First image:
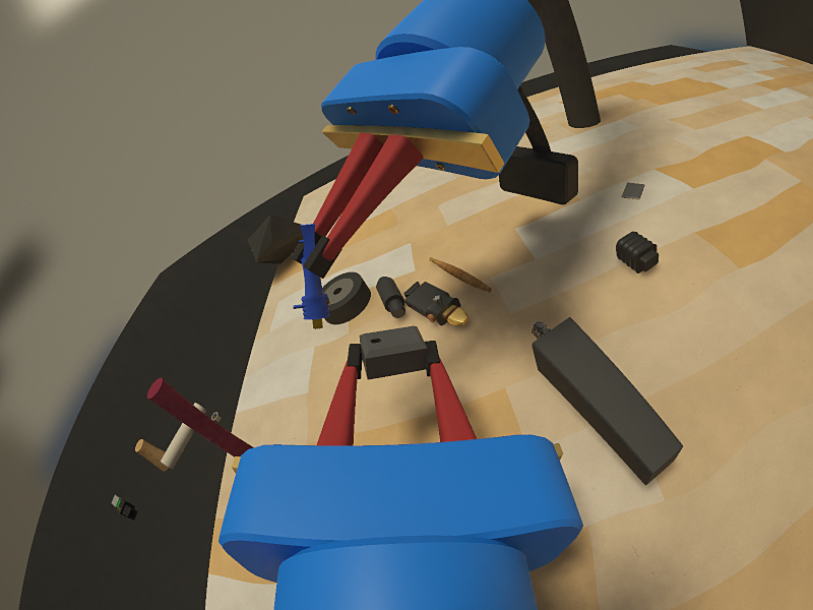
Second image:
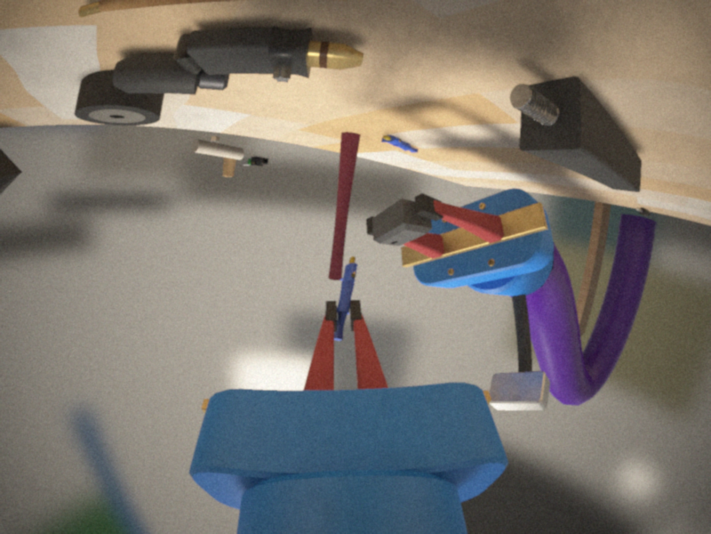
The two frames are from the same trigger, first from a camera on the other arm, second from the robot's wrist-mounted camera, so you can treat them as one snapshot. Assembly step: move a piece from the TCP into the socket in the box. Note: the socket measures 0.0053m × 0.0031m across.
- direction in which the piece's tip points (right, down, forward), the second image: [0.17, -0.92, 0.36]
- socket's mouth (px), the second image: (394,242)
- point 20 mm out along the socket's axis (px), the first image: (373,304)

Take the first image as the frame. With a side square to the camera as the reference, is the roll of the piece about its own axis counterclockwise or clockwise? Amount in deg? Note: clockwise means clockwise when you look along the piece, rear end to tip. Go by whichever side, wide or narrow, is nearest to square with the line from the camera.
Can't tell exactly from this view: somewhere between 4° clockwise and 34° counterclockwise. A closer look or another angle would help.
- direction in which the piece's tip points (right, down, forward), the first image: [0.04, 0.95, 0.30]
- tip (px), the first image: (318,327)

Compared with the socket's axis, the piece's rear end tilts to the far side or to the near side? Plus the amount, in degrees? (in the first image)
far side, 14°

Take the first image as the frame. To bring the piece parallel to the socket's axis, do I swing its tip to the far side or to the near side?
far side
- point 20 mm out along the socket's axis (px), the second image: (396,277)

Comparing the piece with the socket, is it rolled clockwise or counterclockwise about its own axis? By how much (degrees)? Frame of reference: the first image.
Can't tell exactly from this view: somewhere between 20° clockwise and 13° counterclockwise. A closer look or another angle would help.
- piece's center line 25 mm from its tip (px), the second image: (345,296)

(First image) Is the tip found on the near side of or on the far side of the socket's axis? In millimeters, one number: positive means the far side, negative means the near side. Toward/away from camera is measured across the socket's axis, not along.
12

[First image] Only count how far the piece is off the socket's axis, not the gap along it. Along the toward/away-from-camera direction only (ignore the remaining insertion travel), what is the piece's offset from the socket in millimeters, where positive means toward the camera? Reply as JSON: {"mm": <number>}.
{"mm": -12}
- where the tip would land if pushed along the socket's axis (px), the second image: (352,252)
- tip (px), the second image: (352,257)
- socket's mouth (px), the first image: (376,340)

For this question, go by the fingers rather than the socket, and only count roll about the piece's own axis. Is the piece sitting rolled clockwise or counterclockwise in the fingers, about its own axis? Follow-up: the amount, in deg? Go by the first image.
Unclear from this view: somewhere between 41° clockwise and 8° clockwise. I'd look again from closer, or from another side.
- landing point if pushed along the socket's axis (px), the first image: (319,333)
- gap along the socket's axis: 3 mm

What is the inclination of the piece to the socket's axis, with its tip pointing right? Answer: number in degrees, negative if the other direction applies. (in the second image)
11
